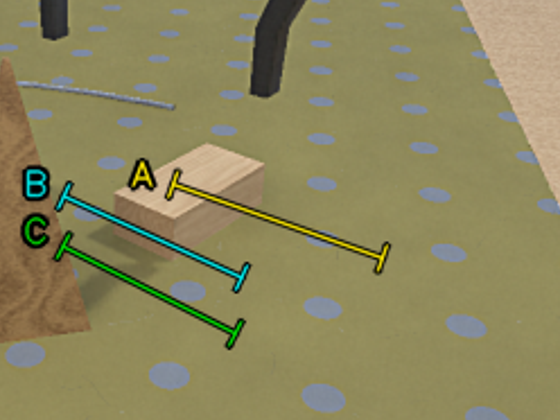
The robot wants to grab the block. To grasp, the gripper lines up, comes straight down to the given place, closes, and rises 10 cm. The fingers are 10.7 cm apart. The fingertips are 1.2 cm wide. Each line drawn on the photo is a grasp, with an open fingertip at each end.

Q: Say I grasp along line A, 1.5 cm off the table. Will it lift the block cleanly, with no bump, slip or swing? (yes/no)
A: no
